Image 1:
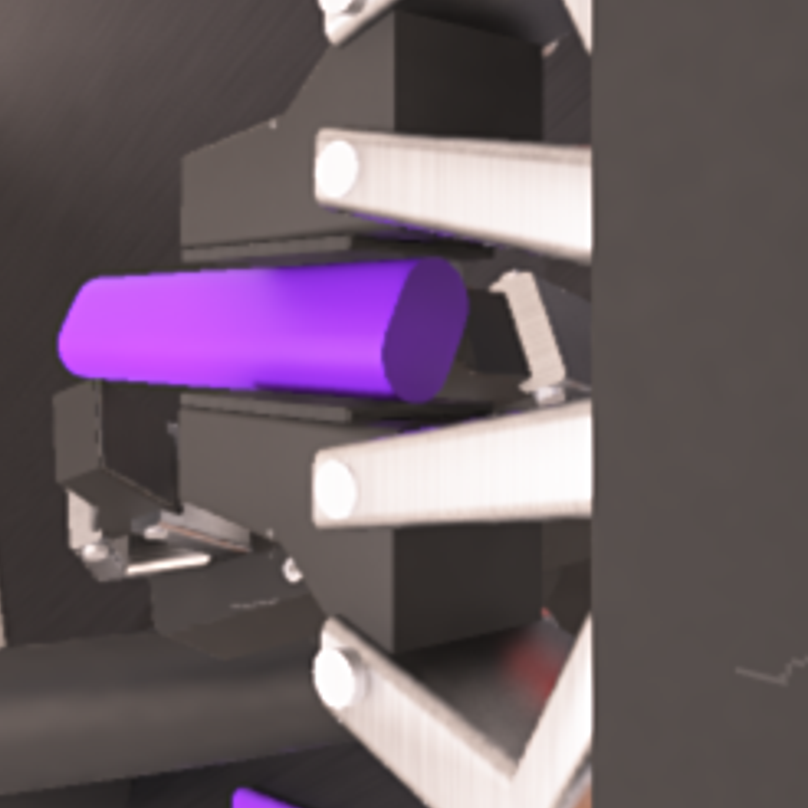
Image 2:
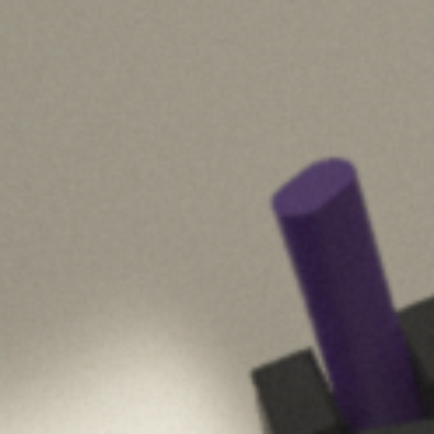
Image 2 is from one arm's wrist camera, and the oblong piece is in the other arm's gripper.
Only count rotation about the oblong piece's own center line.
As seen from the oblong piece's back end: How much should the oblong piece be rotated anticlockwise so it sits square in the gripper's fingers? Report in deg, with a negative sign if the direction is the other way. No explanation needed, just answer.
+27

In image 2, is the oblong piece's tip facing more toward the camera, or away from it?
toward

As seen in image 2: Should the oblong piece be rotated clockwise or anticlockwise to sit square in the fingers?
clockwise

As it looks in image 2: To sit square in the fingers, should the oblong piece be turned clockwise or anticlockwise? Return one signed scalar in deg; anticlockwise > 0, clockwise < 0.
-27
